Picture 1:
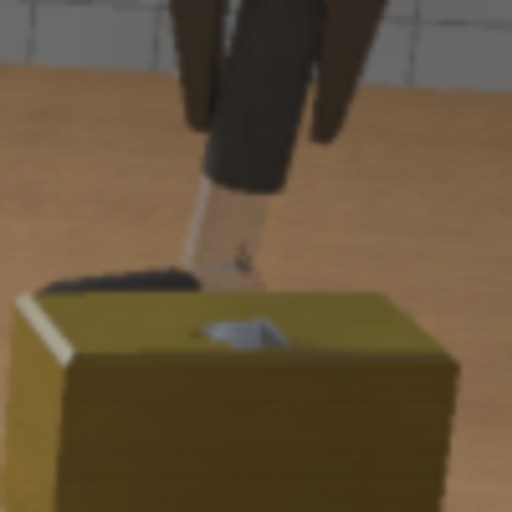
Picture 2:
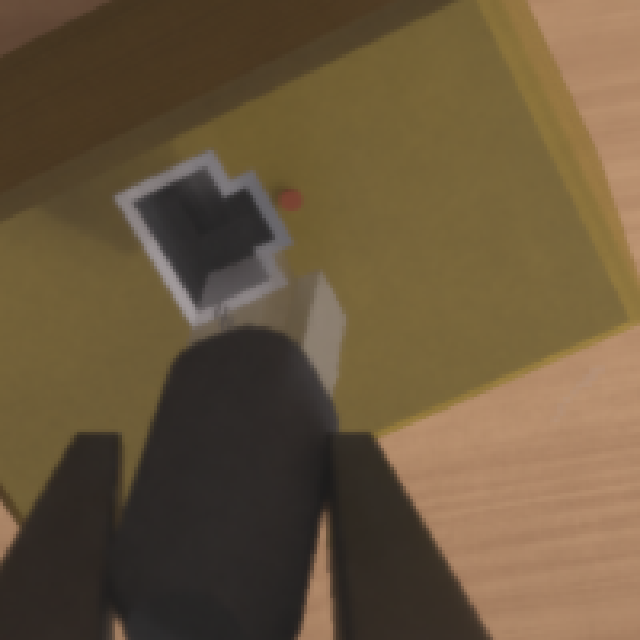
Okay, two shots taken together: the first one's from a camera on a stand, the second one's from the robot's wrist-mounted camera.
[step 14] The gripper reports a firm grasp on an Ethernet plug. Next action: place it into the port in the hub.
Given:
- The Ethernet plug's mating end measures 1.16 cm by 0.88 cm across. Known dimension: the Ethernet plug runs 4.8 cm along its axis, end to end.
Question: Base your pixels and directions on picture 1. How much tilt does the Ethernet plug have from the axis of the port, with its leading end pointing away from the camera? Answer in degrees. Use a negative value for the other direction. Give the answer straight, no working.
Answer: 2

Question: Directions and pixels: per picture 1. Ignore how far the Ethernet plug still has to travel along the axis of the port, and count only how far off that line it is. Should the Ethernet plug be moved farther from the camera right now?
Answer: No

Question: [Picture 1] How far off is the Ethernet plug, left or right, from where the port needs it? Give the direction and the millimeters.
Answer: 5.6 mm left

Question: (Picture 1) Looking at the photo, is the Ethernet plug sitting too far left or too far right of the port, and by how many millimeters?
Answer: Too far left, 5.6 mm
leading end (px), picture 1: [219, 272]
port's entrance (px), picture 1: [250, 334]
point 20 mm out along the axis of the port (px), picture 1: [263, 209]
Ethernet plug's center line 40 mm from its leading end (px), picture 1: [279, 24]
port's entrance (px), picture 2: [202, 240]
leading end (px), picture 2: [275, 315]
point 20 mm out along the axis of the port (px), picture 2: [200, 354]
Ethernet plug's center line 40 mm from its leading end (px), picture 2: [208, 579]
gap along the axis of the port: 8.6 mm
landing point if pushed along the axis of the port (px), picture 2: [273, 268]
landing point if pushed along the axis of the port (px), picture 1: [214, 325]
